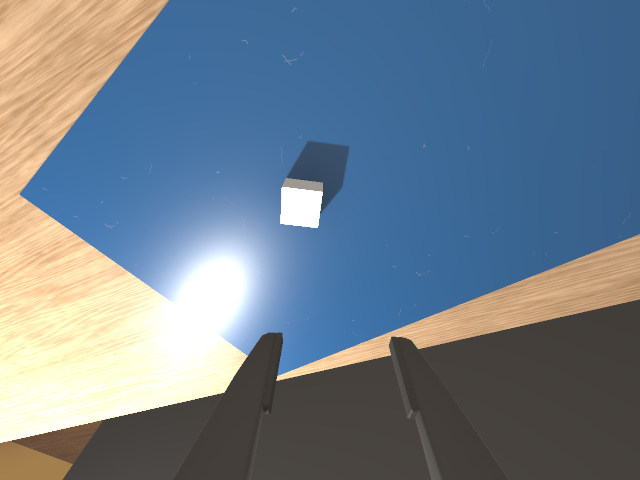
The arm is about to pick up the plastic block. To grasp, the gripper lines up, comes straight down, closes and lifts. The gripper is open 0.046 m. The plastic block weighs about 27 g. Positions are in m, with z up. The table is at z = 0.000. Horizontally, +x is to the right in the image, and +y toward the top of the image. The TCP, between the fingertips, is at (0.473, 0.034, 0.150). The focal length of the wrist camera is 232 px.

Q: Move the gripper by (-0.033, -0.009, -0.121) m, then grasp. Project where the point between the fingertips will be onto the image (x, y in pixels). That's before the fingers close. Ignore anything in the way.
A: (292, 225)

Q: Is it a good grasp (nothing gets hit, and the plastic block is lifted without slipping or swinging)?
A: No.

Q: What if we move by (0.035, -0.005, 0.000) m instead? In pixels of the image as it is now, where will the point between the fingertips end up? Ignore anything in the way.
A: (414, 347)

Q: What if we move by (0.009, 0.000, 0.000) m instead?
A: (358, 339)

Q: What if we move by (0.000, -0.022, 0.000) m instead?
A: (334, 367)

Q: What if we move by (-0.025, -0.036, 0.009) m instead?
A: (283, 402)

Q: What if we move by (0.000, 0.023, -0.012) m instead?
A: (337, 280)

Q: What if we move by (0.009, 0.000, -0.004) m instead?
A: (355, 330)

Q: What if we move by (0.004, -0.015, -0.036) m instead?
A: (339, 300)

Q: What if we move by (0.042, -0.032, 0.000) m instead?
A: (416, 380)
